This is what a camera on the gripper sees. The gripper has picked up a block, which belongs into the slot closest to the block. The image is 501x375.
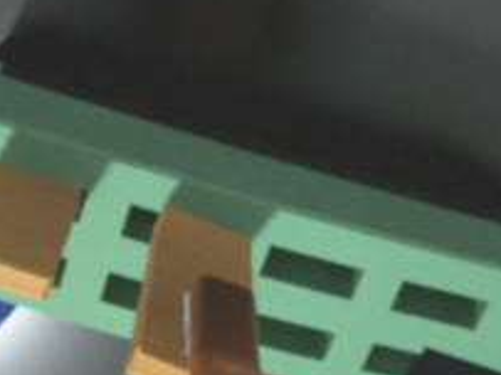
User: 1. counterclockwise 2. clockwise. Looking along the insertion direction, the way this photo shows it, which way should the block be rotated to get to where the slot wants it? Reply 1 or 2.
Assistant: 1
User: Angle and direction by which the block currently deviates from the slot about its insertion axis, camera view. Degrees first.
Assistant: 7° clockwise
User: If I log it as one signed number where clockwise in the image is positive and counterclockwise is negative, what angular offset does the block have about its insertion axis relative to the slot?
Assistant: 7°
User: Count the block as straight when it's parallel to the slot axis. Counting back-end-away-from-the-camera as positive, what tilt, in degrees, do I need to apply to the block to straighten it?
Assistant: 3 degrees
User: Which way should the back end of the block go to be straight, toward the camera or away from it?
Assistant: Away from the camera, by 3°.
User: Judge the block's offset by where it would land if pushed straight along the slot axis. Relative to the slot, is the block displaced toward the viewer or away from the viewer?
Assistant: Toward the viewer
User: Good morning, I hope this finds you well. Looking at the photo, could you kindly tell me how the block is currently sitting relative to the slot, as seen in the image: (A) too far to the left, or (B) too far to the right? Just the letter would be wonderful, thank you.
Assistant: B
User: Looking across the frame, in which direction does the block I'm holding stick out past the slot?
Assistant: To the right.
